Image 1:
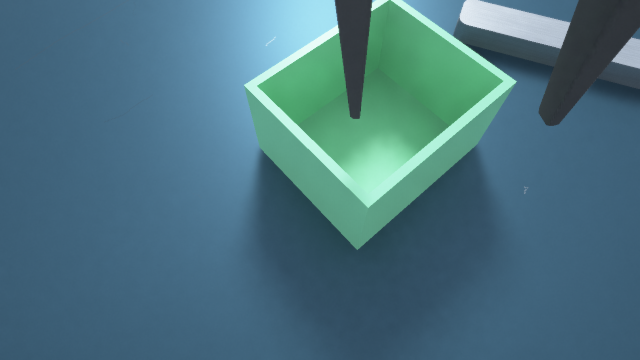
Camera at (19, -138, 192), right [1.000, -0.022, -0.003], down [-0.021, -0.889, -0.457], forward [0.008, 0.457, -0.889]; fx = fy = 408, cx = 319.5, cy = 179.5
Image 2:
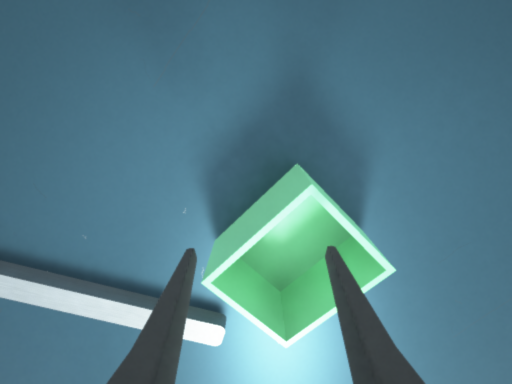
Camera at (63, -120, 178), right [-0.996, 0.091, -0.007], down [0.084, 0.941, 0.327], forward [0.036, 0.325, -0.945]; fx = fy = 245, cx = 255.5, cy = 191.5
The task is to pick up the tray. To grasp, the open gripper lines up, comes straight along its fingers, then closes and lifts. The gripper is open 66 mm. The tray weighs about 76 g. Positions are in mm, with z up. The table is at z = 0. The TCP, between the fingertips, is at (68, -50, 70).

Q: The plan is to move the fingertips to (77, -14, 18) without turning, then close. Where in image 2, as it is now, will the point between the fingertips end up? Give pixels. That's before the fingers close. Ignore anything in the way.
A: (251, 255)

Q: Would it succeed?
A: Yes
